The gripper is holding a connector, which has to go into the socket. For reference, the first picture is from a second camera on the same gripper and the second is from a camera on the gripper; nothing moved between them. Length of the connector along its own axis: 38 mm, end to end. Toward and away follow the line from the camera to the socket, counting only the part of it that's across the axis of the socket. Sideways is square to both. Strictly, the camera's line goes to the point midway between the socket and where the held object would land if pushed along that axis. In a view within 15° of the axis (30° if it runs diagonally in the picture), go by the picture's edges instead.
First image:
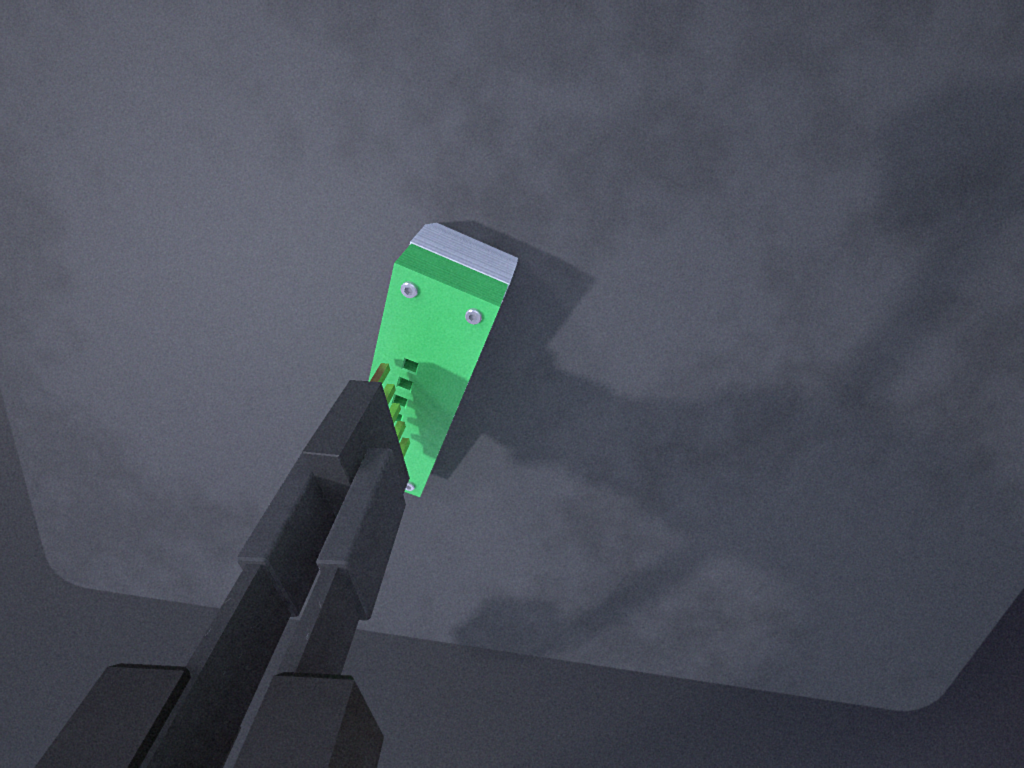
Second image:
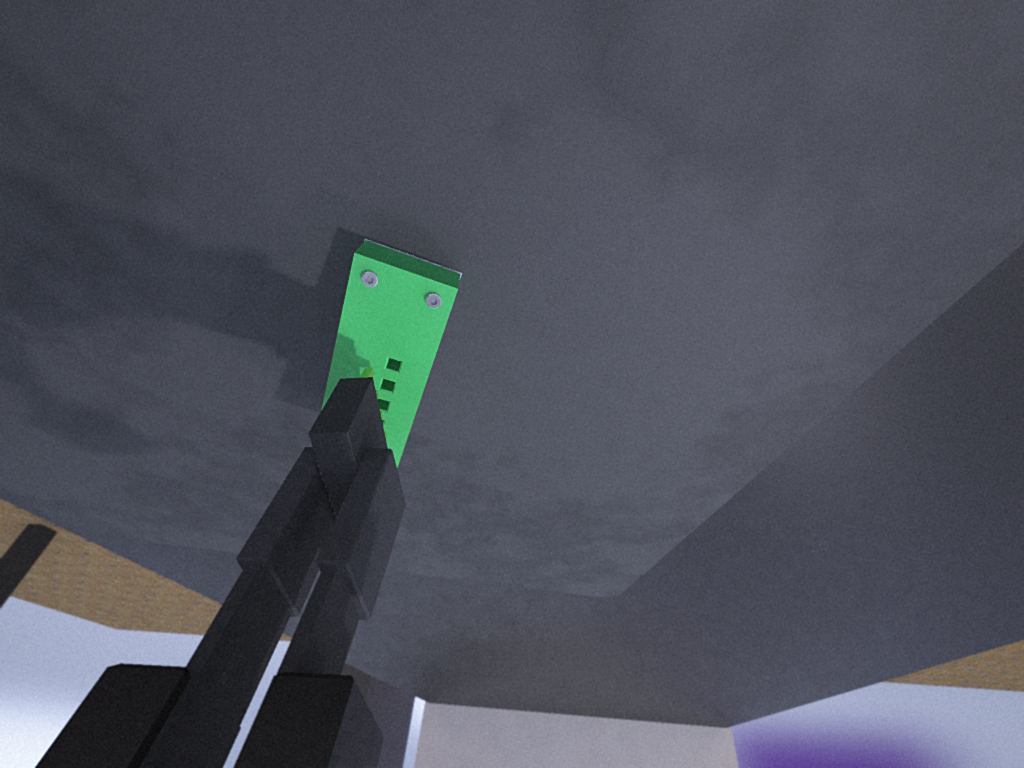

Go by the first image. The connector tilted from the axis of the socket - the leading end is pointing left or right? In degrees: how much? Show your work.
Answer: Leading end at (396, 406)
10 mm back along its center line: (385, 428)
If it were straight, that would be at (384, 427)
The difference has a component of 0.6 px right
At about 3.4 px/mm, that's 0.6 / 3.4 = 0.2 mm
Its tail end leans asin(0.2 / 10) = 1° that way, so its leading end points left
Answer: Left, 1 degree

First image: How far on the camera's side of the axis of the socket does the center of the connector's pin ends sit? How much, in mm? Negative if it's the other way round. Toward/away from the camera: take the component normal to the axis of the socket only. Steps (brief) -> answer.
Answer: The first image: leading end at (396, 406), socket at (399, 401)
The second image: leading end at (378, 414), socket at (381, 405)
Let g be the gap along the axis, d the offset away from the first image's camera, and s the offset to the right in the first image
s ≈ -0.2 mm
In the first image it looks 1.6 mm out along the axis: 0.73 g + 0.68 d = 1.6
In the second image it looks 3.1 mm out along the axis: 0.6 g - 0.8 d - 0.08 s = 3.1
Solving: g = 3.4 mm, d = -1.3 mm
Answer: +1.3

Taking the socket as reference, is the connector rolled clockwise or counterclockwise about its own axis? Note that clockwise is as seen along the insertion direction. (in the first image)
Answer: Counterclockwise

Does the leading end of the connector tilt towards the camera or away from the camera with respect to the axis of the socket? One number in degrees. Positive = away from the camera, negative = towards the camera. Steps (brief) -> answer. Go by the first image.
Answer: Leading end at (396, 406)
10 mm back along its center line: (385, 428)
If it were straight, that would be at (384, 427)
The difference has a component of 0.6 px away from the camera
At about 2.16 px/mm, that's 0.6 / 2.16 = 0.3 mm
Its tail end leans asin(0.3 / 10) = 2° that way, so its leading end points towards the camera
Answer: -2
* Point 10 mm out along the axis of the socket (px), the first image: (388, 422)
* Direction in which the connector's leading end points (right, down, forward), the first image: [0.16, -0.64, 0.75]
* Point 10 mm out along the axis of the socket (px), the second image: (375, 423)
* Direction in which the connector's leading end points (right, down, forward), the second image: [-0.04, -0.50, 0.87]
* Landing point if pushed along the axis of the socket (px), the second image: (381, 408)
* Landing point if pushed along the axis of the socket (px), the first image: (400, 399)

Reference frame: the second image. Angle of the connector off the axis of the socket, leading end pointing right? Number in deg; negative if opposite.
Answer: +1

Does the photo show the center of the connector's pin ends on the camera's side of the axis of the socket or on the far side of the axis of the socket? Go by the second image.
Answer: Far side

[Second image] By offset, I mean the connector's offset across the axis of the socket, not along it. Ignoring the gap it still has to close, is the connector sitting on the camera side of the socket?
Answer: No
